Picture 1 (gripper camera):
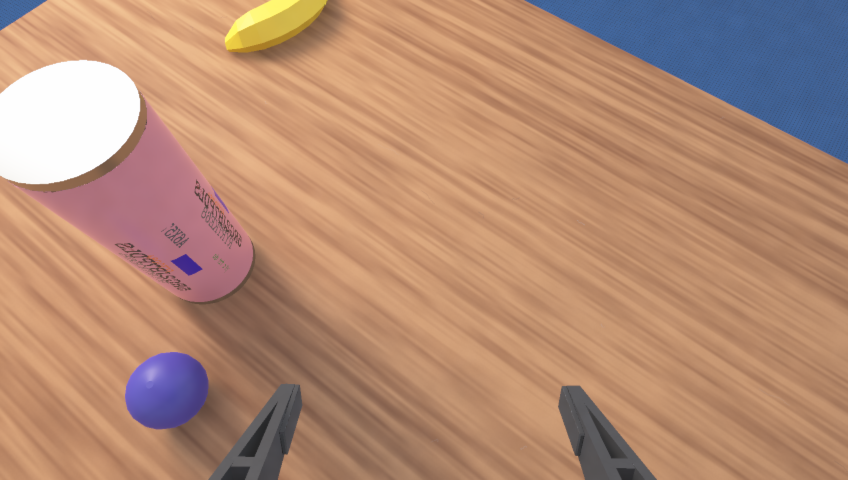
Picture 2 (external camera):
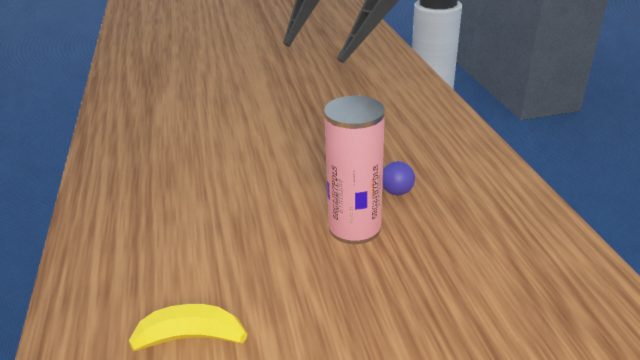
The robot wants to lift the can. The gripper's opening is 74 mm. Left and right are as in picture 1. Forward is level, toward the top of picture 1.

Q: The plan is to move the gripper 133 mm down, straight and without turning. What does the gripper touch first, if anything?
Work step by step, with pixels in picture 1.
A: Path of the gripper's tip: (430, 395) to (423, 424)
Height above the table: 126 mm to -7 mm
After 124 mm, a finger hits the table at (502, 429).
Answer: The table
